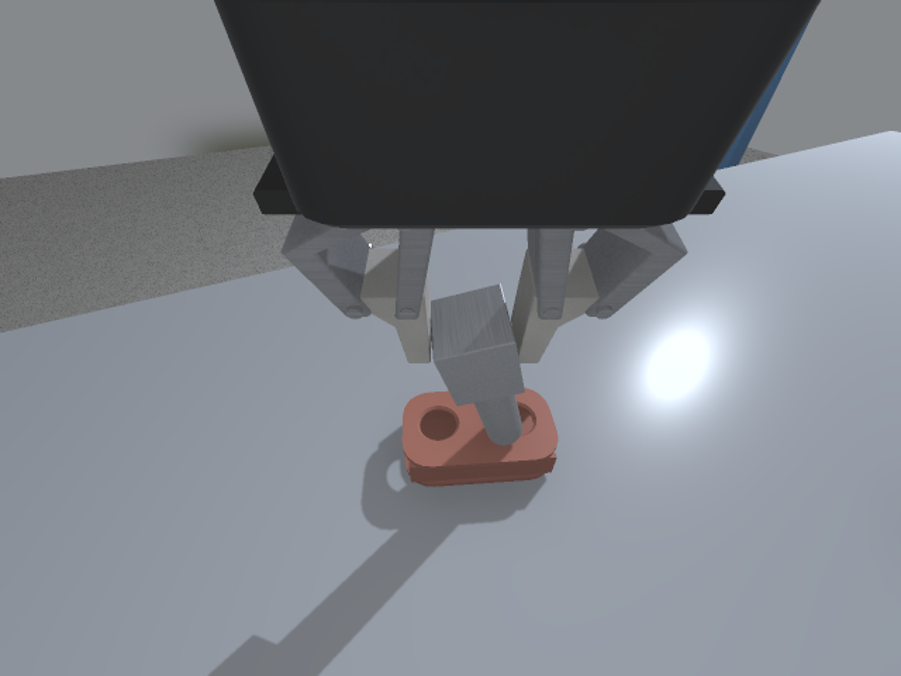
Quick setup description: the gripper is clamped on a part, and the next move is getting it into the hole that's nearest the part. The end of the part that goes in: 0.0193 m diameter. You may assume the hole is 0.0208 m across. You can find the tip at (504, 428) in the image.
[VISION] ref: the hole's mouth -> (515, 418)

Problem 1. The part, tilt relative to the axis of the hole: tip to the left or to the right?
right

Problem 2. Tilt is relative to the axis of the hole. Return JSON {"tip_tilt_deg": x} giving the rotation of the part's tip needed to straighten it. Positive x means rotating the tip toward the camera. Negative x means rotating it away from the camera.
{"tip_tilt_deg": 14}

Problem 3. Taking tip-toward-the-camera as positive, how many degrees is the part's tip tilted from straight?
-14 degrees

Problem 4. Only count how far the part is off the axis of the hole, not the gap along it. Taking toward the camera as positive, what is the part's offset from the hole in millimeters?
11.0 mm

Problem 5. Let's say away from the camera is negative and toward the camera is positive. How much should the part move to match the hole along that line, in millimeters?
-11.0 mm
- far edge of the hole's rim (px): (517, 403)
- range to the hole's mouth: 21.7 cm
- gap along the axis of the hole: 3.9 mm
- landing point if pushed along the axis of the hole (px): (503, 432)
